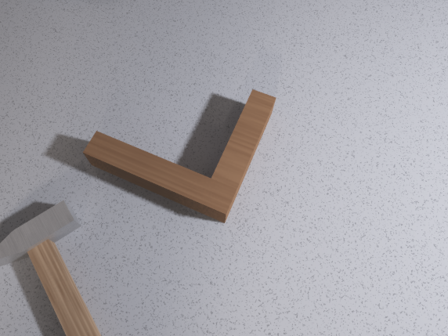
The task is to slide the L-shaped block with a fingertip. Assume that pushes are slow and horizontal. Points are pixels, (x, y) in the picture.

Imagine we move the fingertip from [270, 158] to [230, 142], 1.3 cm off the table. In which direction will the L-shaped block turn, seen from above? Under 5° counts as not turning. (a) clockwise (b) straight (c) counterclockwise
c
